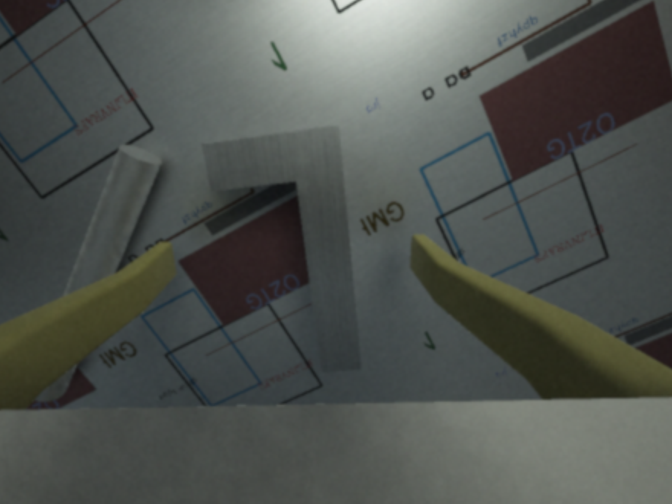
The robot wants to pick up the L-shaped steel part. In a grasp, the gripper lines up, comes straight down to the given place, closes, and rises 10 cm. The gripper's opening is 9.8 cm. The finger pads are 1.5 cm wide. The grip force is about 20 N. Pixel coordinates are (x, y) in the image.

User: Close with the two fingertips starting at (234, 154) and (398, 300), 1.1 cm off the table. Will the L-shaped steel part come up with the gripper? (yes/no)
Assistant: no
